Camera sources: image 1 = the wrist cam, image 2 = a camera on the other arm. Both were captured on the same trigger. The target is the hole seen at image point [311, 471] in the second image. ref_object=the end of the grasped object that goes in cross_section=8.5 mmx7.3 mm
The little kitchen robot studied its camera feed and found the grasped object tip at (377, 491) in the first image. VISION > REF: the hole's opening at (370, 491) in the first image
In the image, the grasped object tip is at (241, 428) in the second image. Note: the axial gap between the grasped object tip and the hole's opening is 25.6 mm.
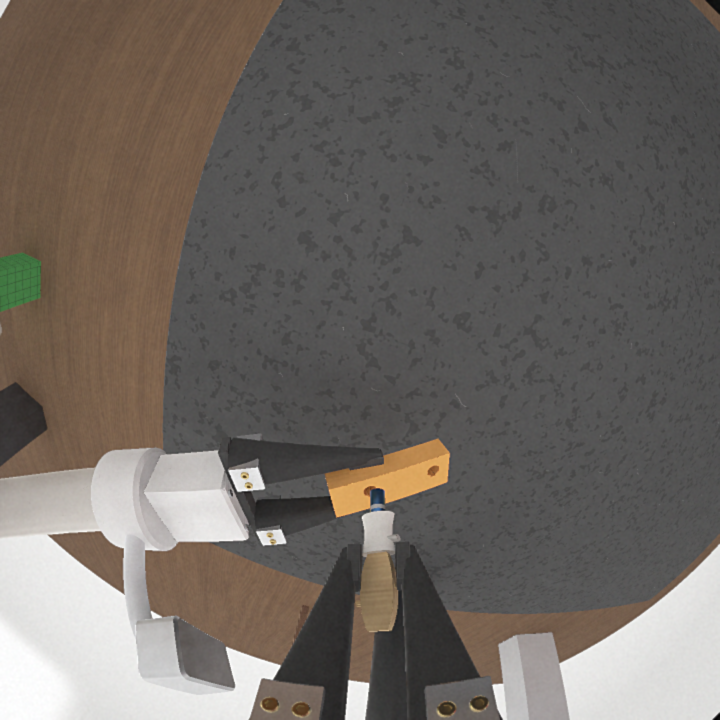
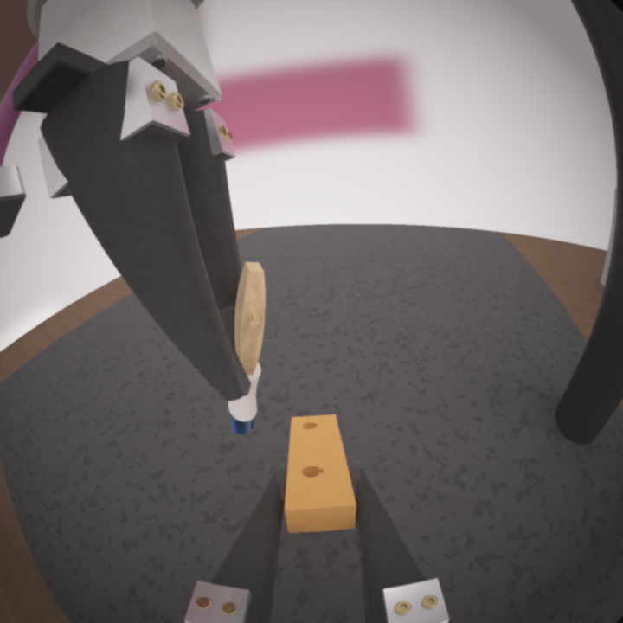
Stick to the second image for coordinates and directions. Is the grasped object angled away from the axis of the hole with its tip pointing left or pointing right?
left
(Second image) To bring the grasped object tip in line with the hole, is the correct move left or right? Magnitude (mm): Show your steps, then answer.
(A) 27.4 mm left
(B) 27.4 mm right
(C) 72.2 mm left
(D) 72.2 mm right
Tip at (241, 428), hole at (311, 471)
Gap along the axis ≈ 25.6 mm
Pushed straight in, it lands at (250, 474)
Its miss has a component of 60.8 px left
Scale that way ≈ 2.22 px/mm
Offset = 60.8 / 2.22 = 27.4 mm
=> B
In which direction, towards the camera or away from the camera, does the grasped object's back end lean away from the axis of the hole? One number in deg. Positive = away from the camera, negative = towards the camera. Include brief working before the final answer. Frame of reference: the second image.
If it were straight, the grasped object would be seen about 60° from end-on
It's seen about 40° from end-on
Its back end leans 60 - 40 = 20° towards the camera, so its tip points away from the camera
=> -20
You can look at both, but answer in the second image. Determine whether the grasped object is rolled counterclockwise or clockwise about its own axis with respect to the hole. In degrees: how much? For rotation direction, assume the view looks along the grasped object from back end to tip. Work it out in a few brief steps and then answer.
Across its tip, its midline runs from (231, 428) to (251, 427)
Matched to the hole, that would run from (231, 426) to (251, 430)
So it's rolled about 19° counterclockwise
=> counterclockwise, 19°
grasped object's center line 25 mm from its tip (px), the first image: (378, 538)
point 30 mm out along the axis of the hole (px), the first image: (386, 528)
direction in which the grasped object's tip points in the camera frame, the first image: [0.02, -0.63, 0.78]
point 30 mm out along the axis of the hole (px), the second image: (307, 415)
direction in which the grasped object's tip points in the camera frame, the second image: [-0.17, 0.89, 0.42]
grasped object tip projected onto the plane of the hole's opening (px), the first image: (362, 459)
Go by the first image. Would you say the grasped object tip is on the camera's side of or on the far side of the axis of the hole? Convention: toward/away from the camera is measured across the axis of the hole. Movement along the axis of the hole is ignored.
camera's side
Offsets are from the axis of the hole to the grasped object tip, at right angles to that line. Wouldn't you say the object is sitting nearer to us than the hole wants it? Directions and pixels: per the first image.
Yes
